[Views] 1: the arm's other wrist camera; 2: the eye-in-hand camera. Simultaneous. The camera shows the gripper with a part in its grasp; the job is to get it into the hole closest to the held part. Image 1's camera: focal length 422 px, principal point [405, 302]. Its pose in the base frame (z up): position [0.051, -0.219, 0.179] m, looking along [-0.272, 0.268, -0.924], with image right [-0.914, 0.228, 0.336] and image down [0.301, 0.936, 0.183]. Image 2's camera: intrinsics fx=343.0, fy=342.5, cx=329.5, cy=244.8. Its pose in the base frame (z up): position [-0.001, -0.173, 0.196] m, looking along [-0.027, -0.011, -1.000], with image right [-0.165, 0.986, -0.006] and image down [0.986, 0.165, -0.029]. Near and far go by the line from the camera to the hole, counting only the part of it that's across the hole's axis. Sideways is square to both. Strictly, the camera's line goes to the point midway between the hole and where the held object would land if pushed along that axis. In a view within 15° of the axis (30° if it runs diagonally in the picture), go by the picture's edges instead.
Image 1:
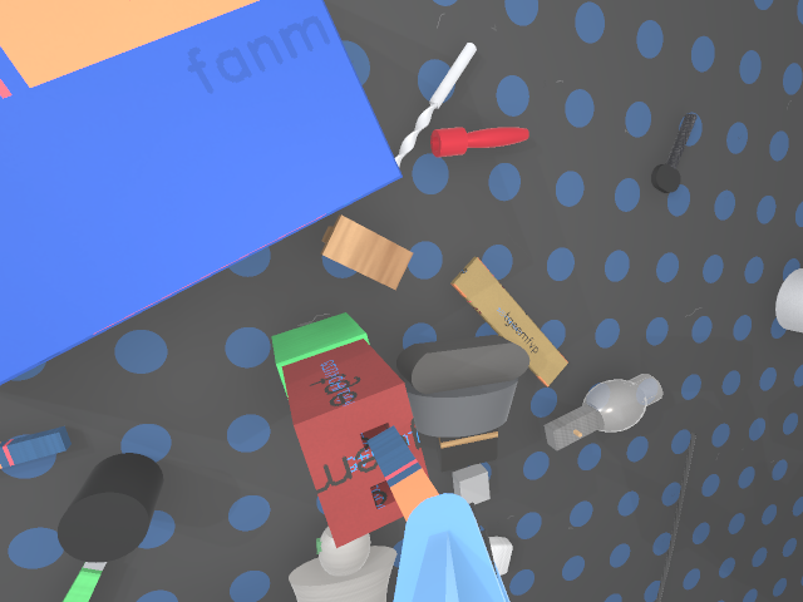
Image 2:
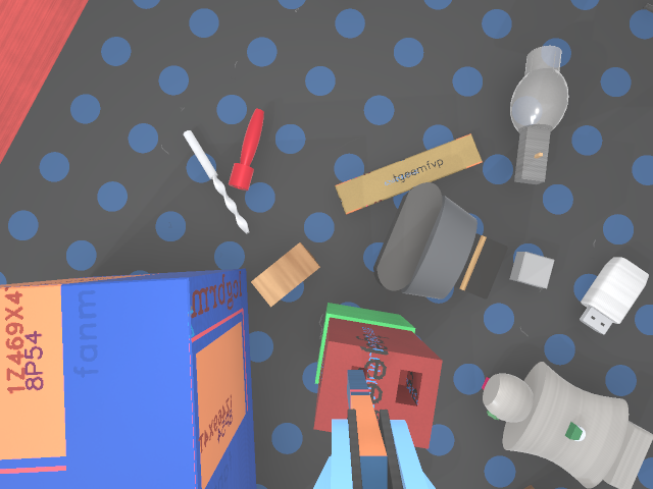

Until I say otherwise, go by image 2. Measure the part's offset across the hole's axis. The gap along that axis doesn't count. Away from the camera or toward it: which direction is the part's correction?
Away from the camera.
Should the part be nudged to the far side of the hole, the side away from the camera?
Yes
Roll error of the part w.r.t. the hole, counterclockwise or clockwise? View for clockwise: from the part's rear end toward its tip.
counterclockwise
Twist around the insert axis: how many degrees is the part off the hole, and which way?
9.1°, counterclockwise
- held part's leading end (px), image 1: [384, 440]
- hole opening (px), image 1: [376, 437]
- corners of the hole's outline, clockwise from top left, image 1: [360, 434], [388, 422], [393, 439], [365, 451]
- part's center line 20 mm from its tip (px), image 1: [411, 488]
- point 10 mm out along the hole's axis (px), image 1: [388, 456]
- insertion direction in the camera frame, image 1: [-0.34, -0.18, 0.92]
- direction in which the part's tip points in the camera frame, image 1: [-0.33, -0.19, 0.92]
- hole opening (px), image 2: [358, 379]
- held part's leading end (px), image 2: [355, 382]
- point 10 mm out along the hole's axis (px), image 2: [360, 391]
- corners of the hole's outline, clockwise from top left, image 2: [352, 366], [367, 368], [364, 392], [348, 389]
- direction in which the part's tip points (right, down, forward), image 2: [0.00, 0.02, 1.00]
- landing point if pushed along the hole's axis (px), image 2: [353, 376]
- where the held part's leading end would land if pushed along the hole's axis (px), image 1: [378, 430]
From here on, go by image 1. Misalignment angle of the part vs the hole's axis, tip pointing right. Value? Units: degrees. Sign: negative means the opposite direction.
0.5
